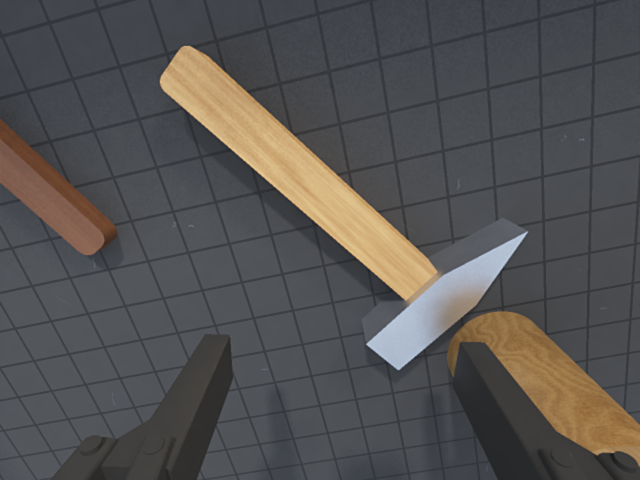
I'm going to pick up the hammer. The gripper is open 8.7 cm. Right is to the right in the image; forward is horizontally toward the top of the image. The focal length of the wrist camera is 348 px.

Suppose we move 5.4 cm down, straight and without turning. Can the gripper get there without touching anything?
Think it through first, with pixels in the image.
Path of the gripper's tip: (343, 361) to (338, 295)
Height above the table: 6.9 cm to 1.4 cm
After 4.6 cm, a finger hits the hammer at (428, 287).
Answer: No
